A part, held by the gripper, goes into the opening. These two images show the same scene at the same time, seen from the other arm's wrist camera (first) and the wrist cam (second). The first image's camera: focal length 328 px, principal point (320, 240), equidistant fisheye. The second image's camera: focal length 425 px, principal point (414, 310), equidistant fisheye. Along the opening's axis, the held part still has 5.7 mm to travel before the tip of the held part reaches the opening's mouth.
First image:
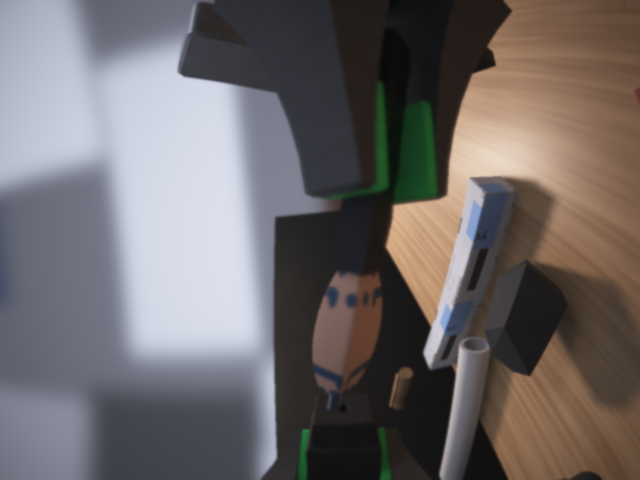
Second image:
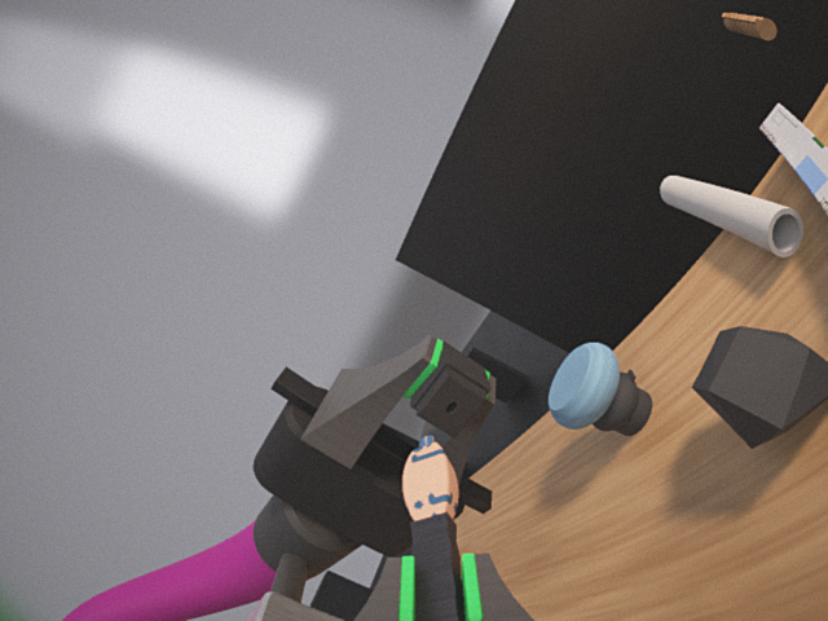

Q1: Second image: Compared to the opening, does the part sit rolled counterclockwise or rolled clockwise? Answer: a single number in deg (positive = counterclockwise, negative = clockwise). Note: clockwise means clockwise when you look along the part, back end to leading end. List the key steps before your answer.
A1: Across its leading end, its midline runs from (420, 441) to (433, 436)
Matched to the opening, that would run from (422, 443) to (430, 434)
So it's rolled about 31° clockwise
Answer: -31
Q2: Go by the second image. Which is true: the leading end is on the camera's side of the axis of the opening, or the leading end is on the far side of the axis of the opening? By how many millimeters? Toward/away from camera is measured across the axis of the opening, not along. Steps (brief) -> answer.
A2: The second image: leading end at (426, 438), opening at (451, 408)
The first image: leading end at (334, 406), opening at (343, 407)
Let g be the gap along the axis, d the offset away from the second image's camera, and s the offset to the right in the second image
s ≈ -7.2 mm
In the second image it looks 8.0 mm out along the axis: 0.45 g + 0.89 d + 0.06 s = 8.0
In the first image it looks 0.4 mm out along the axis: 0.88 g - 0.38 d + 0.29 s = 0.4
Solving: g = 5.7 mm, d = 6.6 mm
Answer: 6.6 mm to the far side
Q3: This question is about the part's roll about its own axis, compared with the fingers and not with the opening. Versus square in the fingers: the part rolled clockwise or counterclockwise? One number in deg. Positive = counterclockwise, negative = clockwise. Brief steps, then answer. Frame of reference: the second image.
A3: Across its leading end, its midline runs from (420, 441) to (433, 436)
Square in the fingers, that would run from (419, 439) to (433, 438)
So it's rolled about 21° counterclockwise
Answer: 21
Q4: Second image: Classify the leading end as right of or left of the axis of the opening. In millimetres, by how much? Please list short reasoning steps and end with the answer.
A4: Leading end at (426, 438), opening at (451, 408)
Gap along the axis ≈ 5.7 mm
Pushed straight in, it lands at (426, 428)
Its miss has a component of 25.3 px left
Scale that way ≈ 3.5 px/mm
Offset = 25.3 / 3.5 = 7.2 mm
Answer: 7.2 mm left
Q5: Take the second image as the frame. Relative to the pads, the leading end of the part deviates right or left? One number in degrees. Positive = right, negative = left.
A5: -2
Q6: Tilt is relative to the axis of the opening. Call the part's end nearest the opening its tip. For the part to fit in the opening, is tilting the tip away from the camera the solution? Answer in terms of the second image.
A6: Yes
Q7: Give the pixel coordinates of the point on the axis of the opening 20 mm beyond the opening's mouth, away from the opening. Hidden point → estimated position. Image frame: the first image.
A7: (341, 328)
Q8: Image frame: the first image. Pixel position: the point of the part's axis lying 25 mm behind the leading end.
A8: (355, 291)
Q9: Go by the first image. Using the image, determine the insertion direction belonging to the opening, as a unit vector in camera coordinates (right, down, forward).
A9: [0.04, 1.00, -0.02]
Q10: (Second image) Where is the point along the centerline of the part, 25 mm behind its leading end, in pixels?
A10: (432, 509)
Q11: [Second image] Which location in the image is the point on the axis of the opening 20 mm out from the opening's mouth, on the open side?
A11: (454, 444)
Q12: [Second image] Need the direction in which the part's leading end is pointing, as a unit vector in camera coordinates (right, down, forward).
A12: [-0.03, -0.44, 0.90]
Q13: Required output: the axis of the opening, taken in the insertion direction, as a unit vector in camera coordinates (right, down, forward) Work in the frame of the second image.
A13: [0.04, -0.24, 0.97]
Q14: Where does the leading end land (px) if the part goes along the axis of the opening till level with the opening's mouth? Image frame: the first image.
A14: (334, 428)
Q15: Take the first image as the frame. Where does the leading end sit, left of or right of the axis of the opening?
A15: Left
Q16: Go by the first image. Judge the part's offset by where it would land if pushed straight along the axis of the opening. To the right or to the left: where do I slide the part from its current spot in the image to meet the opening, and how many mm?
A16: To the right, 1.9 mm
